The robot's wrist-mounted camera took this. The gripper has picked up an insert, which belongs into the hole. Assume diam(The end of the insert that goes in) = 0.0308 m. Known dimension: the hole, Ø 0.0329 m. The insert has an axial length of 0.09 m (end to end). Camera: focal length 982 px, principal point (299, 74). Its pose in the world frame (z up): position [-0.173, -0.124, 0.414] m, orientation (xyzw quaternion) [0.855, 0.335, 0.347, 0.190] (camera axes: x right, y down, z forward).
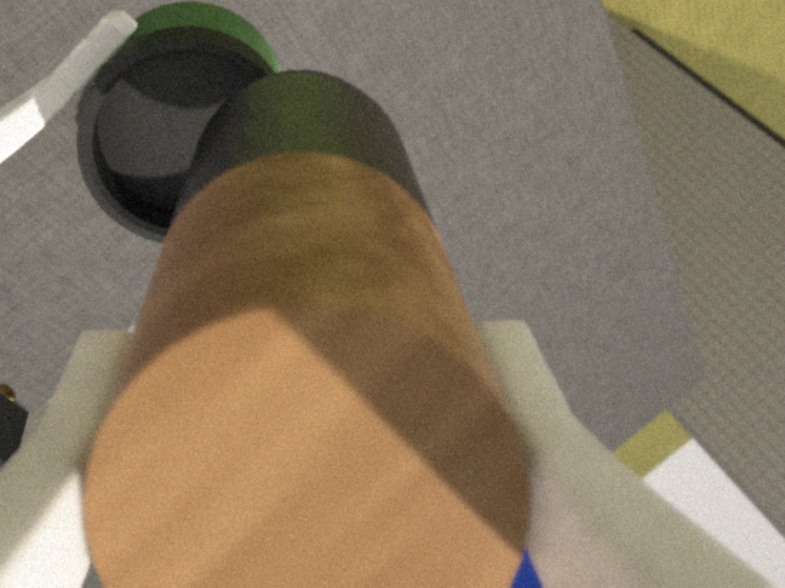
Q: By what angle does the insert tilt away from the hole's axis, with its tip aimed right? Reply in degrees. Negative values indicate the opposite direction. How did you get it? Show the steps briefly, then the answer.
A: Tip at (299, 158)
50 mm back along its center line: (302, 286)
If it were straight, that would be at (337, 309)
The difference has a component of 32.8 px left
At about 8.65 px/mm, that's 32.8 / 8.65 = 3.8 mm
Its rear end leans asin(3.8 / 50) = 4° that way, so its tip points right
Answer: 4

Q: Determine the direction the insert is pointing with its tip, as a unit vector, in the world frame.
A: [0.61, 0.05, -0.79]

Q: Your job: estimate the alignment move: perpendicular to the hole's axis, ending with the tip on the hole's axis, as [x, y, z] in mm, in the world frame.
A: [-10.2, -14.2, -6.9]

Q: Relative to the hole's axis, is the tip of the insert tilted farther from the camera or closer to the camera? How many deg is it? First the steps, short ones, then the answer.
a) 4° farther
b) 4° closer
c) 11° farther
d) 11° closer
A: Tip at (299, 158)
50 mm back along its center line: (302, 286)
If it were straight, that would be at (337, 309)
The difference has a component of 25.5 px closer to the camera
At about 7.79 px/mm, that's 25.5 / 7.79 = 3.3 mm
Its rear end leans asin(3.3 / 50) = 4° that way, so its tip points farther from the camera
Answer: a

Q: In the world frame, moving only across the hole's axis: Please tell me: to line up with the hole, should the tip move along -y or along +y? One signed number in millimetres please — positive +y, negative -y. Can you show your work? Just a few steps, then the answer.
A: Move right ≈ -18.8 mm, along [0.54, 0.76, 0.37]
Move farther from the camera ≈ 0.0 mm, along [0.66, -0.65, 0.38]
y: -18.8 × 0.76 + 0.0 × -0.65 = -14.3 mm
Answer: -14.3

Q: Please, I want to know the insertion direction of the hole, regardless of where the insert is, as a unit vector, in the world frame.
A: [0.53, 0.04, -0.85]

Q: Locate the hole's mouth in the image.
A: (187, 146)

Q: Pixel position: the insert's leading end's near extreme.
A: (293, 72)

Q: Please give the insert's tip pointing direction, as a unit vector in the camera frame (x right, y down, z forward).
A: [-0.01, -0.21, 0.98]

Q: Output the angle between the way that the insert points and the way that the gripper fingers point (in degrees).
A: 0°

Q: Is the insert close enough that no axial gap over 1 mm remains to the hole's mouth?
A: No

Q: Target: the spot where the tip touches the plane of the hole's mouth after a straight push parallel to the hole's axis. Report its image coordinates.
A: (294, 136)
